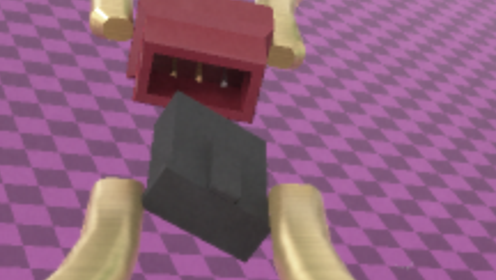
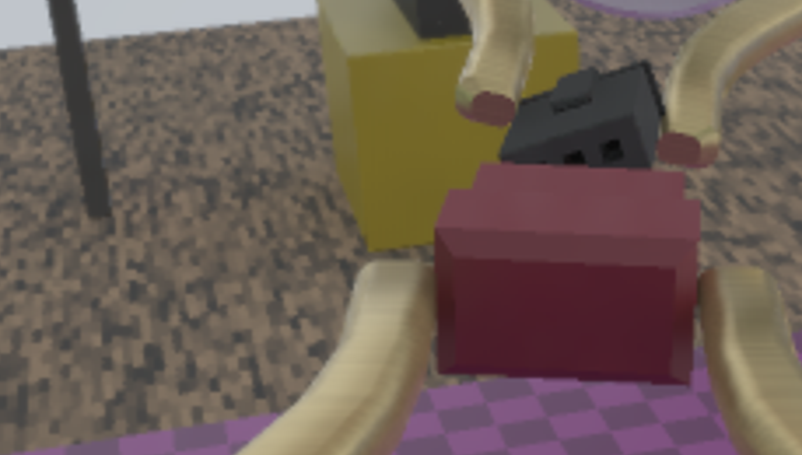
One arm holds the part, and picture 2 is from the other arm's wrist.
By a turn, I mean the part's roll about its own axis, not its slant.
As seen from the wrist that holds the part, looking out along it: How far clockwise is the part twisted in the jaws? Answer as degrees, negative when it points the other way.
31
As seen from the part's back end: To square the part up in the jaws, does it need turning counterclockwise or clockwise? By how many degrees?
31 deg counterclockwise
